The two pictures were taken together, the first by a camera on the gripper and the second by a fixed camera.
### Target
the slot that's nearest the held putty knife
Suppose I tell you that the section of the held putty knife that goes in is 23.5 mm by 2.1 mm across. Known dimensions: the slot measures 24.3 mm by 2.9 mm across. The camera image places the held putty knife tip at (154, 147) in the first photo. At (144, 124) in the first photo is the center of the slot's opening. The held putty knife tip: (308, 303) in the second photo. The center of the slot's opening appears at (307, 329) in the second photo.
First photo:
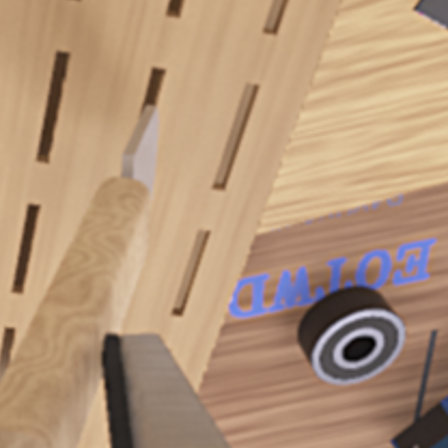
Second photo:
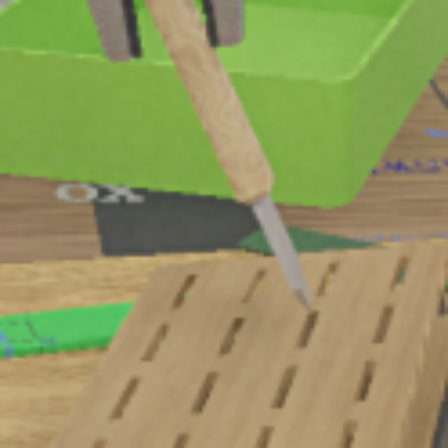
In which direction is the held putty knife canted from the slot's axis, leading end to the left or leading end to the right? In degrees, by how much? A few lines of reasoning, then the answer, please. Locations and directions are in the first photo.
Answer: Leading end at (154, 147)
50 mm back along its center line: (101, 272)
If it were straight, that would be at (185, 288)
The difference has a component of 78.1 px to the left
At about 6.33 px/mm, that's 78.1 / 6.33 = 12.3 mm
Its rear end leans asin(12.3 / 50) = 14° that way, so its leading end points to the right
Answer: 14 degrees right

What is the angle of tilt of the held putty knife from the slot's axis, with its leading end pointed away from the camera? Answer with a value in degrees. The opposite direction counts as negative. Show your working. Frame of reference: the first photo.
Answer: Leading end at (154, 147)
50 mm back along its center line: (101, 272)
If it were straight, that would be at (185, 288)
The difference has a component of 27.6 px nearer to the camera
At about 5.18 px/mm, that's 27.6 / 5.18 = 5.3 mm
Its rear end leans asin(5.3 / 50) = 6° that way, so its leading end points further from the camera
Answer: 6

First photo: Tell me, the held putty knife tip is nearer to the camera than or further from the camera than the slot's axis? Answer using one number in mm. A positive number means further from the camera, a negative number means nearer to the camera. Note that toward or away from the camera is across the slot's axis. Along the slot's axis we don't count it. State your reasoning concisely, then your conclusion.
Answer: The first photo: leading end at (154, 147), slot at (144, 124)
The second photo: leading end at (308, 303), slot at (307, 329)
Let g be the gap along the axis, d the offset away from the first photo's camera, and s the offset to the right in the first photo
s ≈ 1.0 mm
In the first photo it looks 4.8 mm out along the axis: 0.43 g + 0.9 d - 0.01 s = 4.8
In the second photo it looks 6.5 mm out along the axis: 0.93 g - 0.36 d + 0.08 s = 6.5
Solving: g = 7.6 mm, d = 1.7 mm
Answer: 1.7

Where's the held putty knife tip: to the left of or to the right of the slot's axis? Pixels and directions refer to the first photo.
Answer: right

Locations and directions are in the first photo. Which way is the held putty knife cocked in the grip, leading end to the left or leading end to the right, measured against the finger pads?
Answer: right

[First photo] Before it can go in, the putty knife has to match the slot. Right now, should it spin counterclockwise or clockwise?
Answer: clockwise

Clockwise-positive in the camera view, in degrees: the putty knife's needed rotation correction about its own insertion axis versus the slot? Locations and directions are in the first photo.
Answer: 10°
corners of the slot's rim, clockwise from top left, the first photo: (152, 66), (166, 69), (137, 177), (124, 175)
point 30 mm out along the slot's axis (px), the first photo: (159, 195)
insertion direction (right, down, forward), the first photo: [0.00, -0.63, 0.78]
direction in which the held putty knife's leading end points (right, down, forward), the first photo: [0.27, -0.57, 0.77]
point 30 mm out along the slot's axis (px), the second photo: (289, 217)
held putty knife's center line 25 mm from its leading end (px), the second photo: (267, 214)
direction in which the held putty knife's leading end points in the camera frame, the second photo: [0.39, 0.88, 0.28]
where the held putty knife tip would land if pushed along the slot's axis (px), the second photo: (313, 331)
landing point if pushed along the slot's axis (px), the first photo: (151, 130)

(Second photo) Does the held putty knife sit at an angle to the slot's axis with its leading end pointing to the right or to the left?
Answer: right

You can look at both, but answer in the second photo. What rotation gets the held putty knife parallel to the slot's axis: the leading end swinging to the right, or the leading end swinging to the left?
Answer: left
